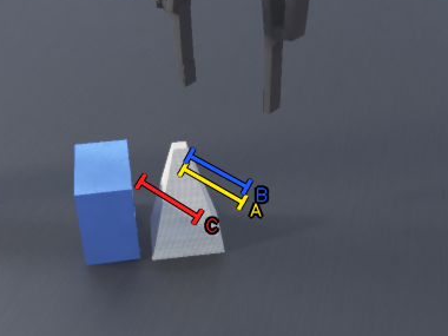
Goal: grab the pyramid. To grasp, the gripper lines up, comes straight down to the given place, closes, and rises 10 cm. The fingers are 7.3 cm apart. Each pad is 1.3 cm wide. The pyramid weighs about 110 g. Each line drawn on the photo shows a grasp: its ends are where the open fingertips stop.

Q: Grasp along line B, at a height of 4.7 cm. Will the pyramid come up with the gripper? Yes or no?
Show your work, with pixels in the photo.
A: Open fingertips: [189, 155] and [246, 187]
Way in: clear.
Between the pads: nothing. They close 1.0 cm to the side of it.
Answer: No
